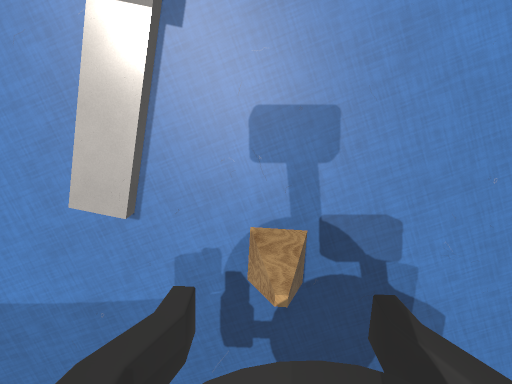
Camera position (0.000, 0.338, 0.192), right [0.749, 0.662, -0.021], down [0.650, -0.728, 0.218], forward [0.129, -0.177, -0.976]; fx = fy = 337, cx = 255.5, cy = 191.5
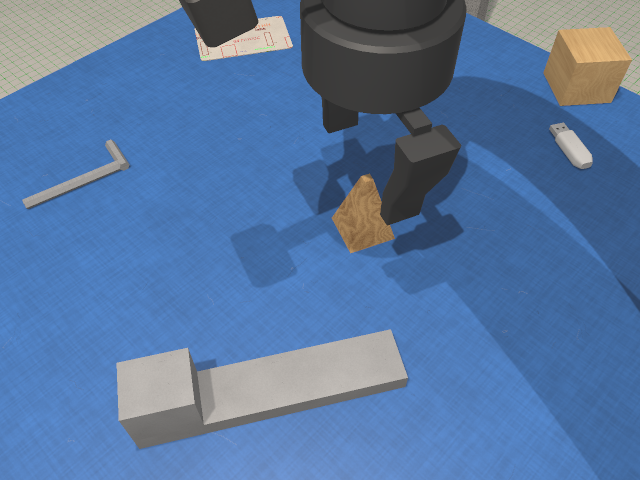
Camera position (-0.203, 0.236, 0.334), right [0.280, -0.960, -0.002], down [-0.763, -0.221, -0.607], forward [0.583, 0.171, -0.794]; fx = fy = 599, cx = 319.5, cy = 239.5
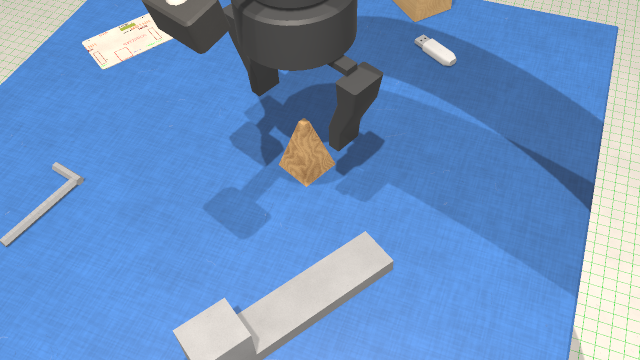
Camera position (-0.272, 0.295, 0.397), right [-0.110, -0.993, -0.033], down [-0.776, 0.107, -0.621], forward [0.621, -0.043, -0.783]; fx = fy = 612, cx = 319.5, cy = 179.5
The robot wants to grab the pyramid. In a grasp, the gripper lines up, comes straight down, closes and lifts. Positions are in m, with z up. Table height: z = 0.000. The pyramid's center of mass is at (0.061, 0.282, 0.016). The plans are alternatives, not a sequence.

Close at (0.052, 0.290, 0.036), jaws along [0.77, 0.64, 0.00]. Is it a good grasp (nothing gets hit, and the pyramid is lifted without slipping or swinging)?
Yes.

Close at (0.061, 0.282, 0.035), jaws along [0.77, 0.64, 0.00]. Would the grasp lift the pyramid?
Yes

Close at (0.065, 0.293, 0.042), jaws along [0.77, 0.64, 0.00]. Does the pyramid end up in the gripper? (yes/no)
yes

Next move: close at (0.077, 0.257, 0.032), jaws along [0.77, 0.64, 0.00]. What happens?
The fingers miss it, and close on air.

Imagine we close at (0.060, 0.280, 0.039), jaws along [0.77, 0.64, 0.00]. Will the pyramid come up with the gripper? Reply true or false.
true
